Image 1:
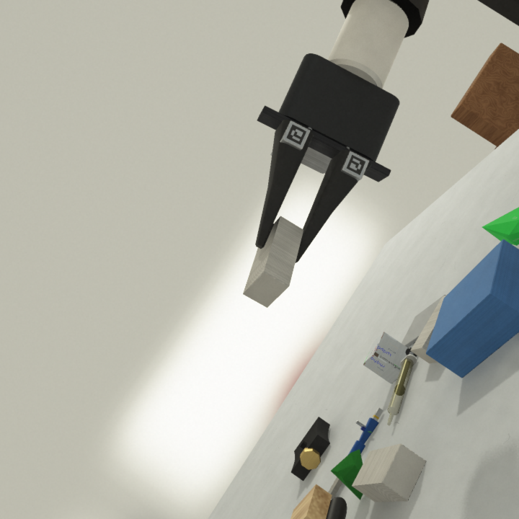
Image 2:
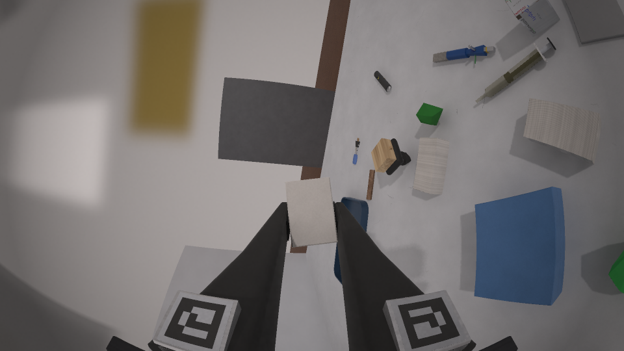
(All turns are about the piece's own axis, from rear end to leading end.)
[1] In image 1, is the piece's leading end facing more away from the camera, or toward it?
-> Toward
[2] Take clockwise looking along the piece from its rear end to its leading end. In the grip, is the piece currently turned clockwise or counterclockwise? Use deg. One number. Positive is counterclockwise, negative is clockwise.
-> 7
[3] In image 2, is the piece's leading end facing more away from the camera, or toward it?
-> Away
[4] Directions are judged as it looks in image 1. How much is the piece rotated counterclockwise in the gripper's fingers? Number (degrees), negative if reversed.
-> -7
